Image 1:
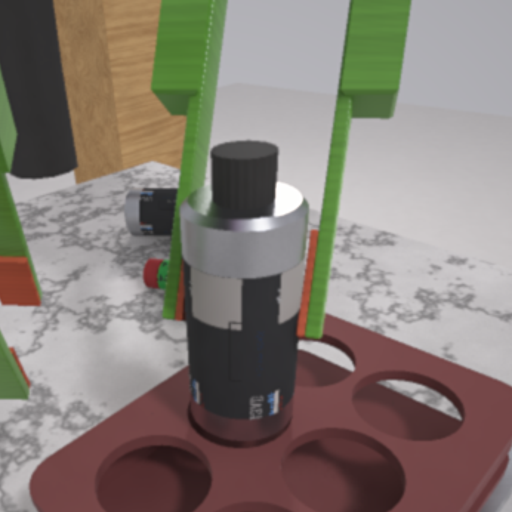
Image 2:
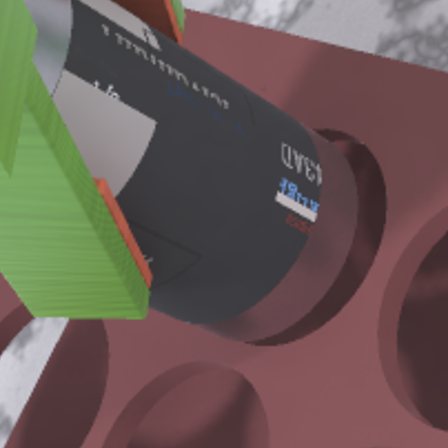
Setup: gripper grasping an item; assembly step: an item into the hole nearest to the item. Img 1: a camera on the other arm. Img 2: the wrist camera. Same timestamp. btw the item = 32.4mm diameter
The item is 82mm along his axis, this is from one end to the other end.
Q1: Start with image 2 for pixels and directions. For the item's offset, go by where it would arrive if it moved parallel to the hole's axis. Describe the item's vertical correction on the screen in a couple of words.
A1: Move it up
